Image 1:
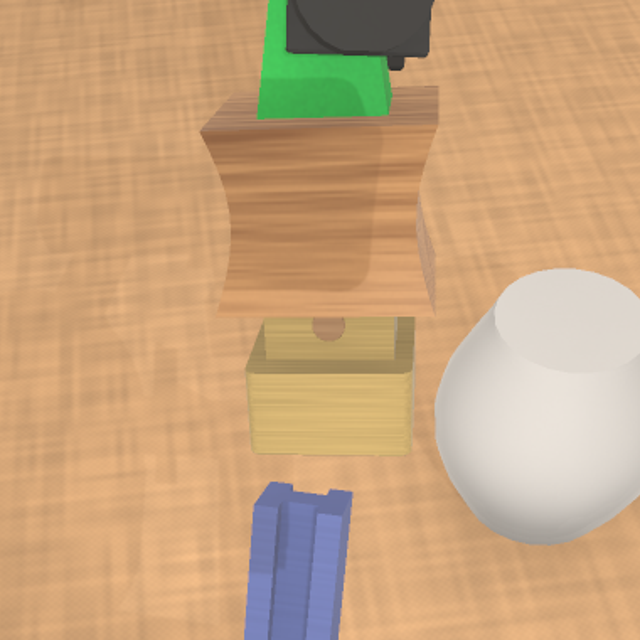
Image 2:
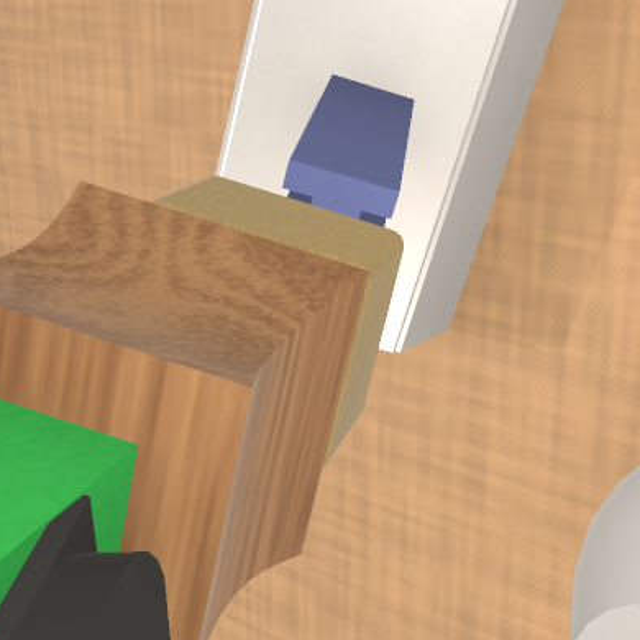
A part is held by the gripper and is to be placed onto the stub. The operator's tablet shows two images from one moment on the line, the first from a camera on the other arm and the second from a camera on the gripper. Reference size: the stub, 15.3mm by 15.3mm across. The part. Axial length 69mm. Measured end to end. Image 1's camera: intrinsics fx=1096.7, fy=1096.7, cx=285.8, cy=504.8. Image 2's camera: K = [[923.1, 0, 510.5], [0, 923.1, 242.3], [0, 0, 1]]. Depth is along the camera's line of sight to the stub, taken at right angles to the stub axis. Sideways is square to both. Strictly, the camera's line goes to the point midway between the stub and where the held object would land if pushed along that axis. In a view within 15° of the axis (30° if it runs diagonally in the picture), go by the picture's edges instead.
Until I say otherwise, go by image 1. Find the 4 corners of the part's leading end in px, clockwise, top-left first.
x=270, y=388, x=414, y=389, x=411, y=457, x=249, y=455

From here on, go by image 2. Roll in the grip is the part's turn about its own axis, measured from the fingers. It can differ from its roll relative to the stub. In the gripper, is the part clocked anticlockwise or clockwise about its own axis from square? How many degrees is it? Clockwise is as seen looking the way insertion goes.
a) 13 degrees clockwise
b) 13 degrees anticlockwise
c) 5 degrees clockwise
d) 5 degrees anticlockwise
a

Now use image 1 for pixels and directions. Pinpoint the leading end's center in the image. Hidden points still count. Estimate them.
x=336, y=420

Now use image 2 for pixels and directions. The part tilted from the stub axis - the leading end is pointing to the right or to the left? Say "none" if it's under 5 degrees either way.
Right

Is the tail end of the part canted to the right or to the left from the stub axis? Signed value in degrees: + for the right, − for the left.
-14

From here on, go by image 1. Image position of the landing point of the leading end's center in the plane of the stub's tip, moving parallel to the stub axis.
x=328, y=505

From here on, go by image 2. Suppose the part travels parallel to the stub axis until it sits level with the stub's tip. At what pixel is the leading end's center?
x=303, y=248

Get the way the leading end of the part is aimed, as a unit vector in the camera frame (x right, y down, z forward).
[0.14, -0.26, 0.96]

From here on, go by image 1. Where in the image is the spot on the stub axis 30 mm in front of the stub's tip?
x=319, y=327

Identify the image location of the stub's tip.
x=304, y=498

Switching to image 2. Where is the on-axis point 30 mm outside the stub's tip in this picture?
x=296, y=334

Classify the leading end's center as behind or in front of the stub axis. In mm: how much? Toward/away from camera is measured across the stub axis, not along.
Behind, 4.7 mm

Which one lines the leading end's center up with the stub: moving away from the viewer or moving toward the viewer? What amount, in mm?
Toward, 4.7 mm

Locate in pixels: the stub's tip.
x=331, y=225

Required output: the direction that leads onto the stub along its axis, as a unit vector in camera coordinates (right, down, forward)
[-0.05, -0.41, 0.91]

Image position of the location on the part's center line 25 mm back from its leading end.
x=189, y=379

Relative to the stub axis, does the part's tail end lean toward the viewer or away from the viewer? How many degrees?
Toward, 4 degrees

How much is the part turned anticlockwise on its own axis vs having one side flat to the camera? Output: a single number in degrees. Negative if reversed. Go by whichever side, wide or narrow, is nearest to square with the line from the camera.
34

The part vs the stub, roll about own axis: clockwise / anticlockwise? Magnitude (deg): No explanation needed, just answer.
Anticlockwise, 4 degrees

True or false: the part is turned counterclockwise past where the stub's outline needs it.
True

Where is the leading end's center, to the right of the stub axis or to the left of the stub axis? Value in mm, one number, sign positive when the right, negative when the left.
-2.5

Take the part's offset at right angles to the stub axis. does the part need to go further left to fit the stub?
no

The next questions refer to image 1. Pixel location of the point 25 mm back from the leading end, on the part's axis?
x=331, y=277

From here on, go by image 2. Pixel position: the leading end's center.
x=285, y=299

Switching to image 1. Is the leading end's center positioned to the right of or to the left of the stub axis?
Right
